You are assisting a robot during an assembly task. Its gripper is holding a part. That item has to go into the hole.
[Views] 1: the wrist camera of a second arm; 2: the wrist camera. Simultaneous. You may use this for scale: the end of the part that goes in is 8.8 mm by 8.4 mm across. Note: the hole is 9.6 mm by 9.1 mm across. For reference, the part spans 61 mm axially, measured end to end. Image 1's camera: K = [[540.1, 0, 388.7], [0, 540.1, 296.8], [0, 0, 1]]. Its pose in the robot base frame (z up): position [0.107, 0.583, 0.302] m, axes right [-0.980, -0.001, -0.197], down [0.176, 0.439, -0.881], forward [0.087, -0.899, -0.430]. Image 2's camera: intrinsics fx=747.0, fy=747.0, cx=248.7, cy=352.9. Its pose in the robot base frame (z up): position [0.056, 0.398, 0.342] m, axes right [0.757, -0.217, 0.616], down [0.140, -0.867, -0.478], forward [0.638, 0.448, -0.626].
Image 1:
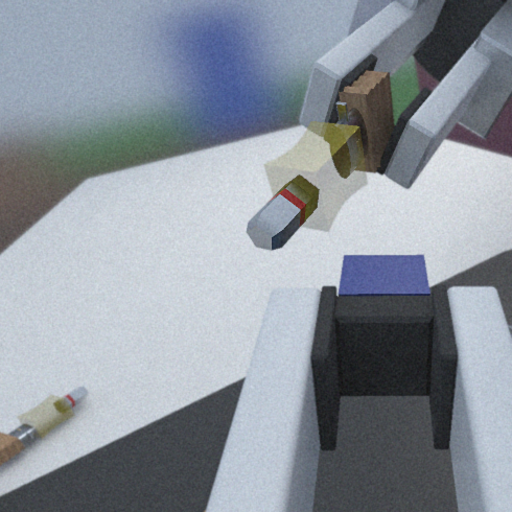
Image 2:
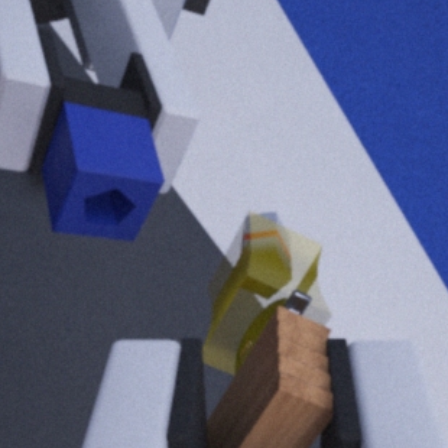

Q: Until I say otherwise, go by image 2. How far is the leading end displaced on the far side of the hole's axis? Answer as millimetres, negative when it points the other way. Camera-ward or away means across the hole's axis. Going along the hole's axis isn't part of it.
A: 7
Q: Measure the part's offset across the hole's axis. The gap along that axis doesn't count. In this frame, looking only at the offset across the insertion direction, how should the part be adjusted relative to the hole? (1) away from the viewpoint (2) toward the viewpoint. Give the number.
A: 2
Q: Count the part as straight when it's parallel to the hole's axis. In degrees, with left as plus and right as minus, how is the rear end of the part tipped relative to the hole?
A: +11.4°
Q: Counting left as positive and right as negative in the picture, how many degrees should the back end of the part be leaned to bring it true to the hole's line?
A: -11.4°
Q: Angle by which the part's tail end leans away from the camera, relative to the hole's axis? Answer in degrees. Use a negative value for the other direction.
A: -27.0
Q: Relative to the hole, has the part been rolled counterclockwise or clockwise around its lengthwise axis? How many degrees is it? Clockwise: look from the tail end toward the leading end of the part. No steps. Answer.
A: 2.7° clockwise
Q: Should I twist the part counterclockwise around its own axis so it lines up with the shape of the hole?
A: Yes
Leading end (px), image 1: (260, 238)
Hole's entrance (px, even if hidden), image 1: (384, 290)
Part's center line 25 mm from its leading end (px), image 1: (318, 176)
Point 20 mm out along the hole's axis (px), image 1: (383, 249)
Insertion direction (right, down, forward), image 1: [0.01, 0.49, -0.87]
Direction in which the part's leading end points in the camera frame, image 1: [-0.40, 0.66, -0.64]
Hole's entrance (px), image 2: (108, 208)
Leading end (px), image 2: (263, 226)
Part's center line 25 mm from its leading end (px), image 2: (263, 298)
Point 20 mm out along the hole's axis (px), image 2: (127, 299)
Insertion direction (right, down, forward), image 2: [-0.25, -0.84, 0.48]
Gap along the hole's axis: 8 mm
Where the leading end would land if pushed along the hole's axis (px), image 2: (253, 196)
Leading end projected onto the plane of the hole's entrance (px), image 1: (252, 253)
